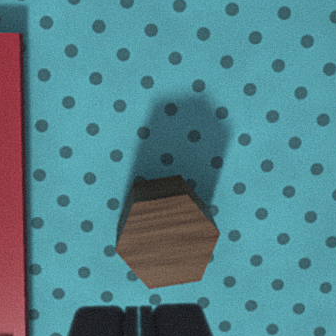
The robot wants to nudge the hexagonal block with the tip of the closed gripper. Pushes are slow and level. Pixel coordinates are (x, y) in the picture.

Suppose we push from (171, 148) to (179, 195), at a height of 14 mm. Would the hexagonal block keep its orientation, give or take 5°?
No.

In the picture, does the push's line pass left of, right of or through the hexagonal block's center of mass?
Right of it

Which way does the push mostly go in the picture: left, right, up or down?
down
